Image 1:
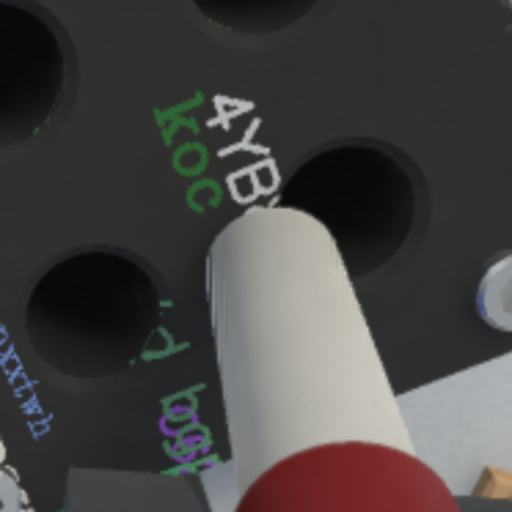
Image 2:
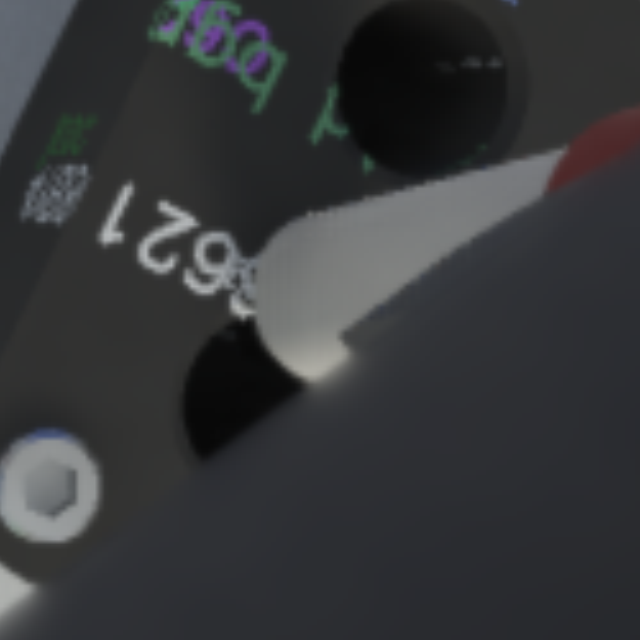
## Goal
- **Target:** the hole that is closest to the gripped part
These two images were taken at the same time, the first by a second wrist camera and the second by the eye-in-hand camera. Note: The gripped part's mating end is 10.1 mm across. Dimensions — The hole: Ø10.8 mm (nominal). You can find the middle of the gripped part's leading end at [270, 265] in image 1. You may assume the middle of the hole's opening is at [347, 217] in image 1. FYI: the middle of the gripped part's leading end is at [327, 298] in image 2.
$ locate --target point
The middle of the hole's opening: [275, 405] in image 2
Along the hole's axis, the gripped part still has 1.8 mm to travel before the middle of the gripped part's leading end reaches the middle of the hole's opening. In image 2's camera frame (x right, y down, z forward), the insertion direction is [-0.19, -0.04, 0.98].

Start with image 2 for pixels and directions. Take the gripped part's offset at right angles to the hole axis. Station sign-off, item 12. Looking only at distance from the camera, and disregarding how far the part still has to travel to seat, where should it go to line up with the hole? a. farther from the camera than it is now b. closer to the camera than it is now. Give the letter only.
b

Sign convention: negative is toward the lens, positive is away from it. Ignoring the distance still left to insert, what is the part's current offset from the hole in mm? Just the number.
1

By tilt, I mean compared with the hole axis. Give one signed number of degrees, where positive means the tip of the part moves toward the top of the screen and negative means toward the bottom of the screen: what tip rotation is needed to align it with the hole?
7

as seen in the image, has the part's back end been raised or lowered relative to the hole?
it's been raised.
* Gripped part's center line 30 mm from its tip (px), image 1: [320, 452]
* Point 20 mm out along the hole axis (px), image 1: [429, 304]
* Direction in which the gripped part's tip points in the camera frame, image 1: [0.11, -0.47, 0.87]
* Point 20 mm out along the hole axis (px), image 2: [396, 443]
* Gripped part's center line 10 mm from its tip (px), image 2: [396, 287]
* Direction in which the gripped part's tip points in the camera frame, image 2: [-0.23, 0.09, 0.97]
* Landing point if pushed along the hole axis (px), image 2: [317, 296]
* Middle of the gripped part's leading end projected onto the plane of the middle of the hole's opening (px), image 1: [265, 258]
